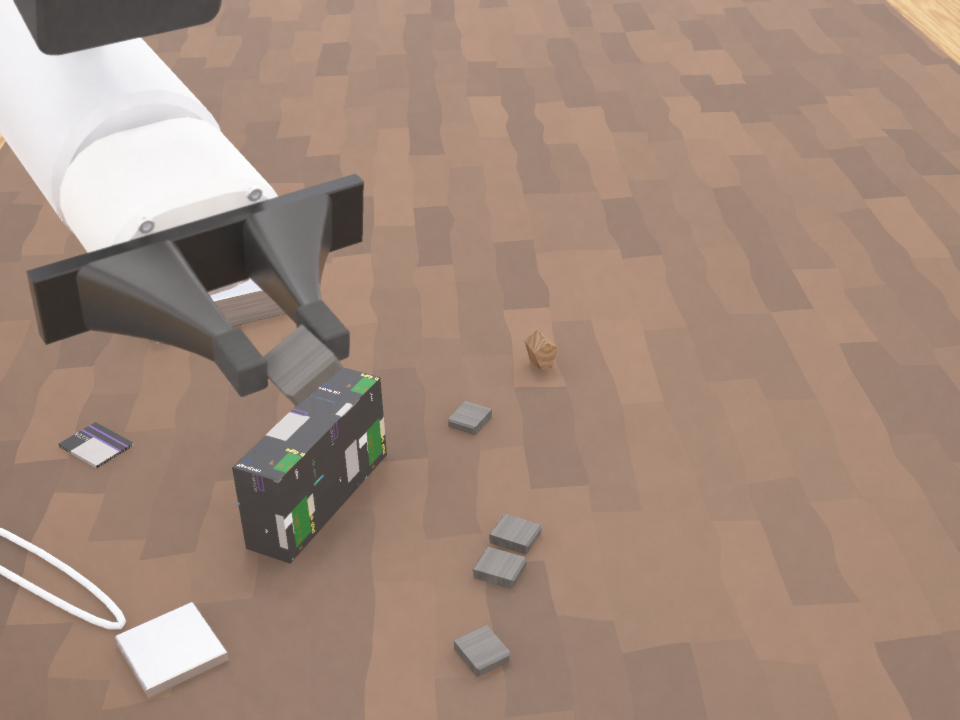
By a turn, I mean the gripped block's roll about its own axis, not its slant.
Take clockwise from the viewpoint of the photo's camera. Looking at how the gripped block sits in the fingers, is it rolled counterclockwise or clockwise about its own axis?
counterclockwise
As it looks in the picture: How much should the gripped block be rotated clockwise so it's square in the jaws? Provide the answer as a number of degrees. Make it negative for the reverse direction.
+25
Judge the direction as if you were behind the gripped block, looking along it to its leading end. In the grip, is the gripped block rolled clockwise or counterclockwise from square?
clockwise
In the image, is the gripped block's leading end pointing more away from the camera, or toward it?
toward
